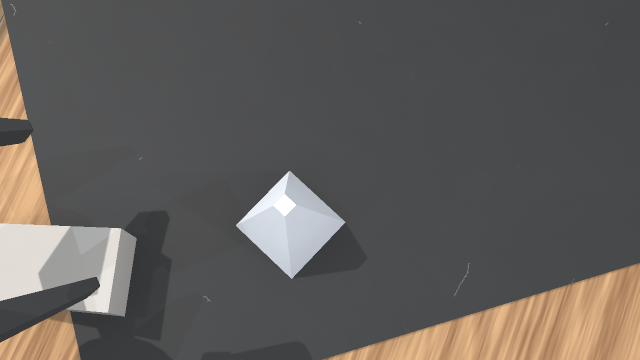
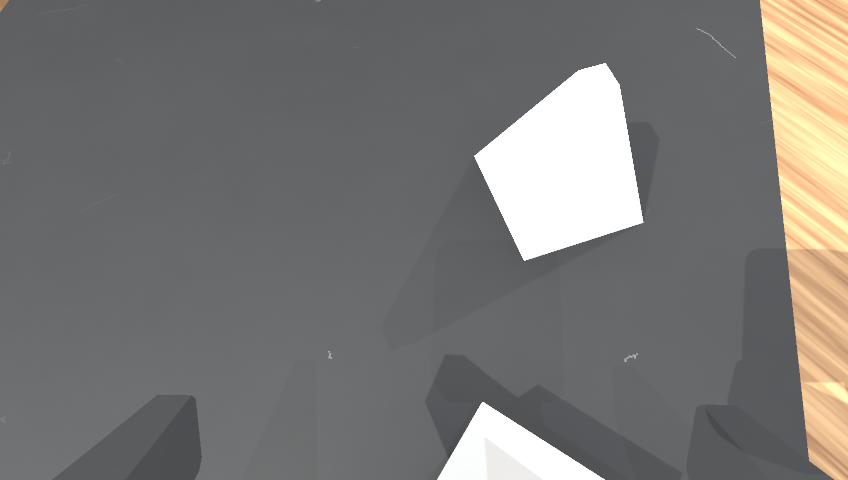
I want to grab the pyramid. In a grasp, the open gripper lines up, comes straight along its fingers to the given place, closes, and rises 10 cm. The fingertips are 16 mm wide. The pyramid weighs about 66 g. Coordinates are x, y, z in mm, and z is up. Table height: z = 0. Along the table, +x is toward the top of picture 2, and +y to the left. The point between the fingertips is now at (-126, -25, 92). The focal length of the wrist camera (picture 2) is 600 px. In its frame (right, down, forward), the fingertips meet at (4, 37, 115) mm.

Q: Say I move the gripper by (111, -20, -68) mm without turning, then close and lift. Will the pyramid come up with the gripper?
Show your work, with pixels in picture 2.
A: Open fingertips: (360, 159) and (609, 164)
Their height above the table: 24 mm
Way in: a finger hits the pyramid at (622, 152).
Answer: No.

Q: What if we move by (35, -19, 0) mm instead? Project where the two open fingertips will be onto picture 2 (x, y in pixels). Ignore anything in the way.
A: (313, 262) and (743, 270)
